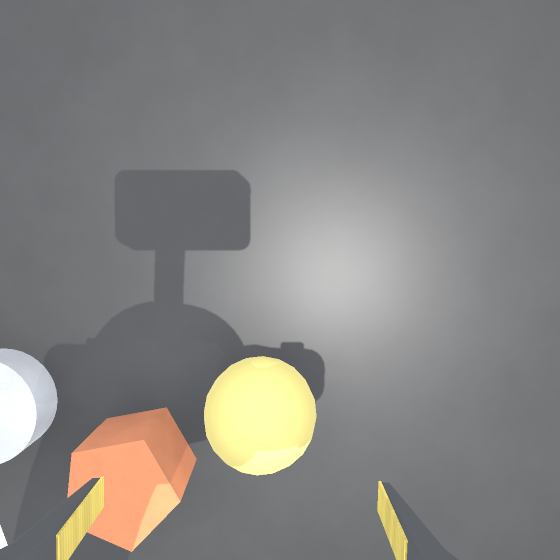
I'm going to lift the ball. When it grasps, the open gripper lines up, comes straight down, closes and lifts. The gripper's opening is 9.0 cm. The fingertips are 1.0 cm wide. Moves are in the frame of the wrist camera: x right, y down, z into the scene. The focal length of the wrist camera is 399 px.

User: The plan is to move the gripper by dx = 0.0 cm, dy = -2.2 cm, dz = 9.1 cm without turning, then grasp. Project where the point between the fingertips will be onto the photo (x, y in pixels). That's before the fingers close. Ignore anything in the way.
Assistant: (256, 365)

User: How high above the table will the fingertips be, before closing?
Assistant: 3.5 cm

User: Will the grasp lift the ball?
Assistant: No.

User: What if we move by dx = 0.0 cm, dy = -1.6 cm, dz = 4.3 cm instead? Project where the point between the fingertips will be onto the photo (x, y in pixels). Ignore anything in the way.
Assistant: (250, 404)

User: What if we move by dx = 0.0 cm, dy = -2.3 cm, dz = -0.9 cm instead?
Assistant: (238, 433)

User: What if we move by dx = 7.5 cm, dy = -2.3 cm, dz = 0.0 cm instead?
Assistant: (469, 424)

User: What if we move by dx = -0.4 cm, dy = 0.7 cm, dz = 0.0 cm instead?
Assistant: (230, 514)

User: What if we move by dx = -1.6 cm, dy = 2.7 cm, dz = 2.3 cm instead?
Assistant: (205, 530)
